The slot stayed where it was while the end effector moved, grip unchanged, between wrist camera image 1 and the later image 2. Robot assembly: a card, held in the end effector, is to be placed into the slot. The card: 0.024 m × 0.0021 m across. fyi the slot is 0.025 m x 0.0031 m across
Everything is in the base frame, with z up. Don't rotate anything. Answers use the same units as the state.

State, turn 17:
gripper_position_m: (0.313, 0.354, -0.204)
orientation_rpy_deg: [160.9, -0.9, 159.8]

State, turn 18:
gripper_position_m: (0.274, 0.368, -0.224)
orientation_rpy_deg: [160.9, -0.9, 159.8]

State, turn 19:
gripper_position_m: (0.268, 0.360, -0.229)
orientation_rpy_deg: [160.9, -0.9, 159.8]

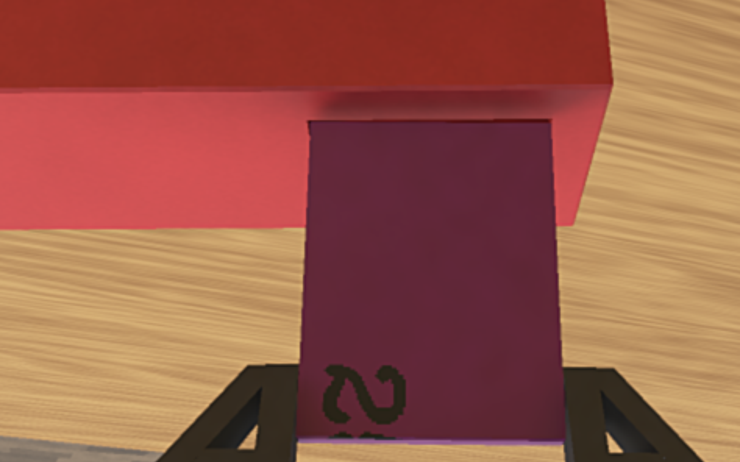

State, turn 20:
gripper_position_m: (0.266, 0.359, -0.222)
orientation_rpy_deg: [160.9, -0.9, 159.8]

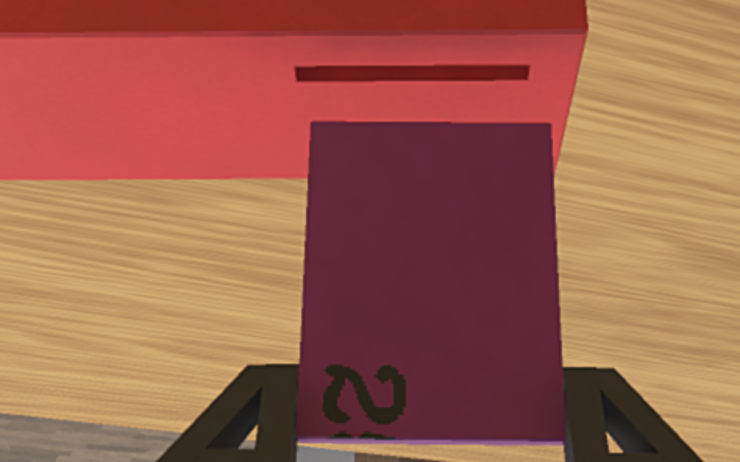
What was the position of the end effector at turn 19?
(0.268, 0.360, -0.229)
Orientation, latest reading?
[160.9, -0.9, 159.8]
